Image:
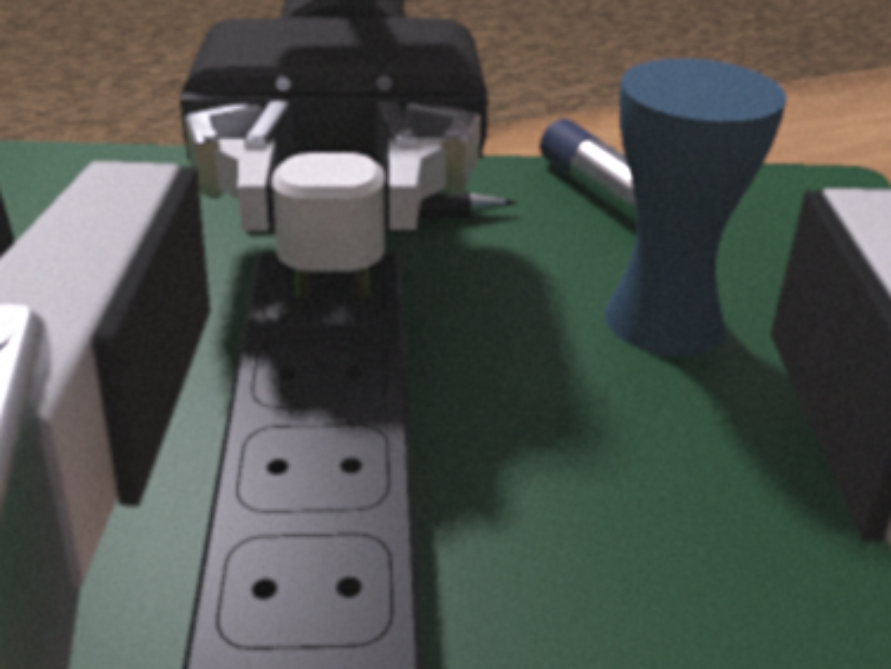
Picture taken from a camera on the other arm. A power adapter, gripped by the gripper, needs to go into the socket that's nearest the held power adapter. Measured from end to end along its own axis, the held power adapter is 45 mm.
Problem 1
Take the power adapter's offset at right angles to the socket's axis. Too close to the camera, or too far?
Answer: Too close.

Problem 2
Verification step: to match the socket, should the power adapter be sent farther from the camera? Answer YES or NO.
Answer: YES

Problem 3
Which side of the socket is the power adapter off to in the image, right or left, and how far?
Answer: Right, 2 mm

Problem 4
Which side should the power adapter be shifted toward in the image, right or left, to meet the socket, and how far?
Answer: Left, 2 mm

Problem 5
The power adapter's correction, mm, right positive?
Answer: -2 mm
